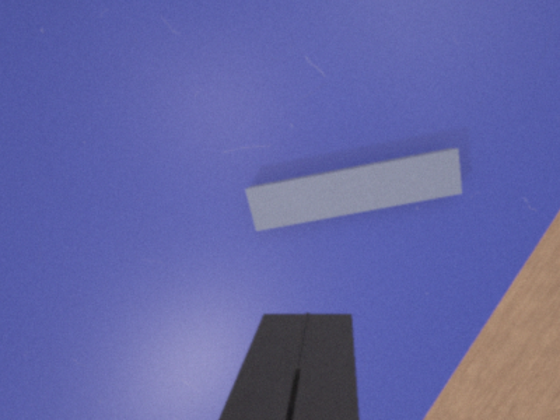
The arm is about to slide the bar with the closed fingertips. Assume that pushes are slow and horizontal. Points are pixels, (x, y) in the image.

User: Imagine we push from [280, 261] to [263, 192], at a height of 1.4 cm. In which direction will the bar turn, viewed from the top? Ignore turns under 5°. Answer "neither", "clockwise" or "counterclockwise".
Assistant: clockwise
